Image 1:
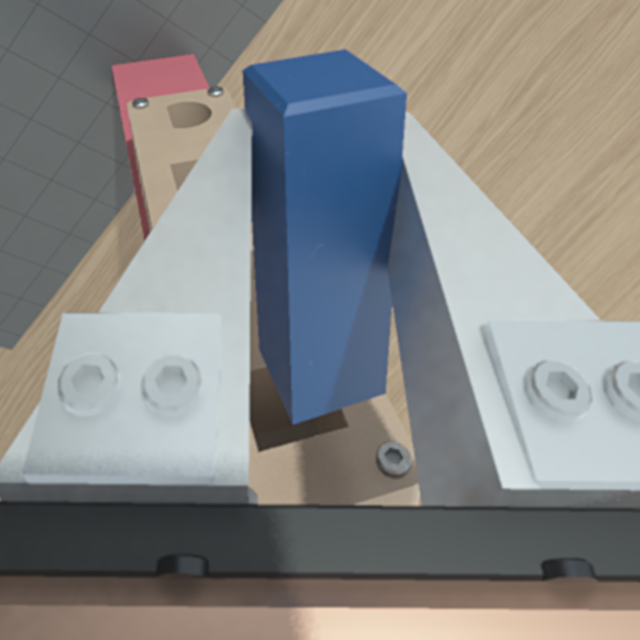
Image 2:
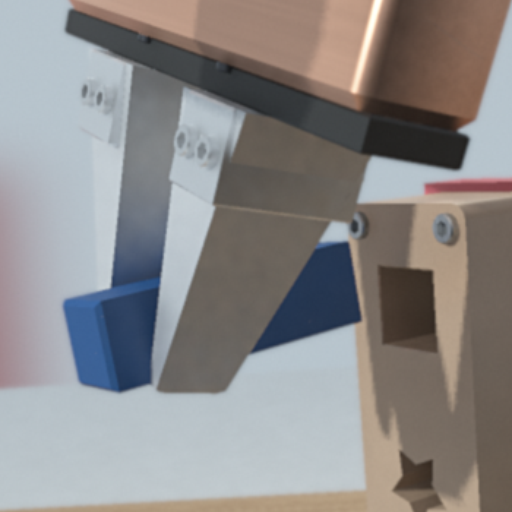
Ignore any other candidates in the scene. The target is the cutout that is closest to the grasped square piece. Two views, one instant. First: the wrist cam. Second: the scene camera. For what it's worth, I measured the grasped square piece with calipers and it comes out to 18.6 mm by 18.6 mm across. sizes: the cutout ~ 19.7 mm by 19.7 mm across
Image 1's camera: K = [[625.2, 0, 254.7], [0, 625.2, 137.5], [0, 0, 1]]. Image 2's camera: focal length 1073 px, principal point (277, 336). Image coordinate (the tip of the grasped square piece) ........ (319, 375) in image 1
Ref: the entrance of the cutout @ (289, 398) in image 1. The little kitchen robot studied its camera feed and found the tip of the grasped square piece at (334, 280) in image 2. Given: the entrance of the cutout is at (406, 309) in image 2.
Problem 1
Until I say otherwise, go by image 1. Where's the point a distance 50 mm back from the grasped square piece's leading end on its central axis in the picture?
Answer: (319, 151)
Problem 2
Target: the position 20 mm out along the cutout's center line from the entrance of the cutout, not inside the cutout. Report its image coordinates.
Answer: (288, 337)
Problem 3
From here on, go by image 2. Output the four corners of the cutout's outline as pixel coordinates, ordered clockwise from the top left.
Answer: (378, 266), (432, 270), (436, 353), (383, 344)
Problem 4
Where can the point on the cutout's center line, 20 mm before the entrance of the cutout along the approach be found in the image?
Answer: (340, 322)
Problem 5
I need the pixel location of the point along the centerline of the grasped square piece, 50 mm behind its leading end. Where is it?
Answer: (144, 330)
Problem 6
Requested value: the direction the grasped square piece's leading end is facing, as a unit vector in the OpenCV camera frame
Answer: [0.82, -0.24, 0.52]
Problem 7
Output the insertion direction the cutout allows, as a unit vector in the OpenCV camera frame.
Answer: [0.83, -0.17, 0.54]
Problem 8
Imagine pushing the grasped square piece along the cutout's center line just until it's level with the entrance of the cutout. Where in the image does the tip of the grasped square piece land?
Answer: (395, 269)
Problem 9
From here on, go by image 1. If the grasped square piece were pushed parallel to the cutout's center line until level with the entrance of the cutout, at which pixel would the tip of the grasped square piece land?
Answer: (317, 431)
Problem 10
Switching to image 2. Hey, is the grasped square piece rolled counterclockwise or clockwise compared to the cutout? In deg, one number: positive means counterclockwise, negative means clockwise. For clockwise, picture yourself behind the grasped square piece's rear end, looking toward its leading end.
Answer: +3.3
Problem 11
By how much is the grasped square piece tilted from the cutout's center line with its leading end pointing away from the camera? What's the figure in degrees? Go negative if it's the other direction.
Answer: -1.0
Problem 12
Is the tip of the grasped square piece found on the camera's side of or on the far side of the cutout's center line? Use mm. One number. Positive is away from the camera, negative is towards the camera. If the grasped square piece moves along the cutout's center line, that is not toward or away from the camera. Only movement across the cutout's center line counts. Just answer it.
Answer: +1.5
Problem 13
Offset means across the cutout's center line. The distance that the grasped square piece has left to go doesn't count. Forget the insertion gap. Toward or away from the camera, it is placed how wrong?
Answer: Too far away from the camera
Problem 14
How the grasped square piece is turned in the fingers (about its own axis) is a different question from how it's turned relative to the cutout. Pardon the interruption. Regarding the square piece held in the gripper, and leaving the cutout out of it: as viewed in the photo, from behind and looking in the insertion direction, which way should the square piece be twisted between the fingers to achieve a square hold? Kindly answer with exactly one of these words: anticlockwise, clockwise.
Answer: clockwise
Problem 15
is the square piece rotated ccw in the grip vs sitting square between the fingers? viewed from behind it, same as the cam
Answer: yes
